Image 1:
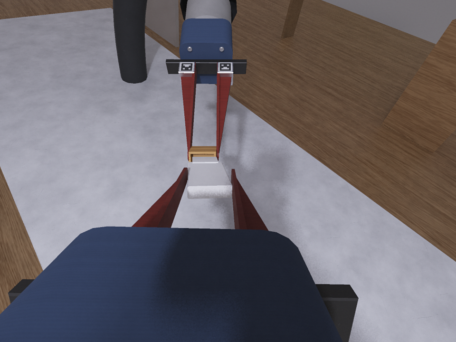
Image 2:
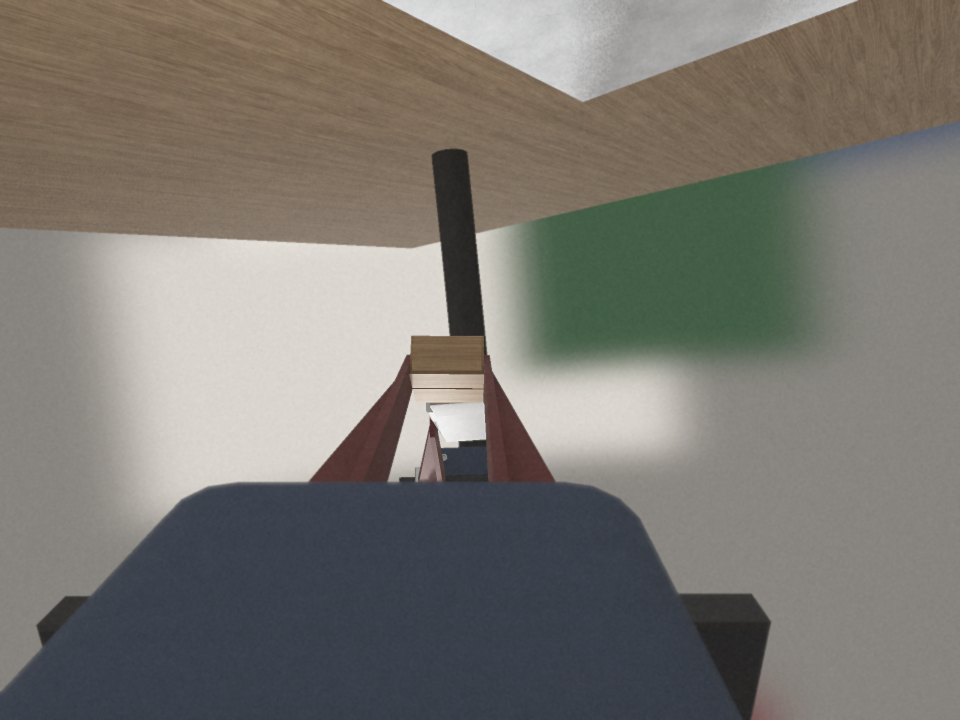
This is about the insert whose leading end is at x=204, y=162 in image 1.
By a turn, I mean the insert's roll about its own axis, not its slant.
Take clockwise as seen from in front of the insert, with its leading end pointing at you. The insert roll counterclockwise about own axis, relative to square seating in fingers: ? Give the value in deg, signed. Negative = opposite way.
0
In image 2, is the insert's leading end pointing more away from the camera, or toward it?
toward
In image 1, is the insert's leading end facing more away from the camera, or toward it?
away
